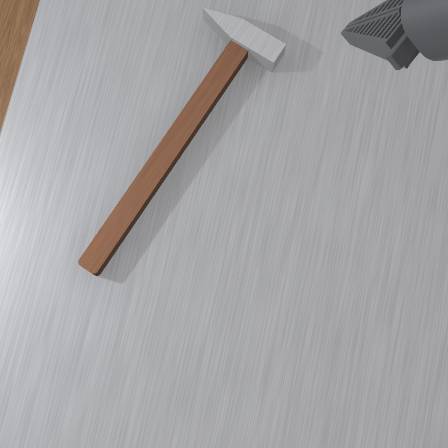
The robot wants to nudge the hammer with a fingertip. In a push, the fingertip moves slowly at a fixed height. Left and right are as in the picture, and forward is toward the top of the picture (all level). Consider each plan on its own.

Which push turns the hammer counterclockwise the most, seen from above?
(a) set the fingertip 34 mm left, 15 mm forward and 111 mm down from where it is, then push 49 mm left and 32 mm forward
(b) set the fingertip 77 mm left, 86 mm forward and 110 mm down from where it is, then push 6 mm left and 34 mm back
(a)

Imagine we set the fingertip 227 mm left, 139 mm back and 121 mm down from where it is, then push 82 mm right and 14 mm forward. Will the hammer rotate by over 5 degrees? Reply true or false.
true

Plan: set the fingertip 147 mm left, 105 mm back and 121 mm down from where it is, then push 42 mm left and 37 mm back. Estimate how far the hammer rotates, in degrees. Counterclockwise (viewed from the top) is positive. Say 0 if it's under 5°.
0

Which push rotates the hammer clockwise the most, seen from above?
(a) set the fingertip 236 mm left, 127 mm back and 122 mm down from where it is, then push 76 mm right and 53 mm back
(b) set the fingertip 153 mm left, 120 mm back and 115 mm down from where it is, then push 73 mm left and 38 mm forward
(b)
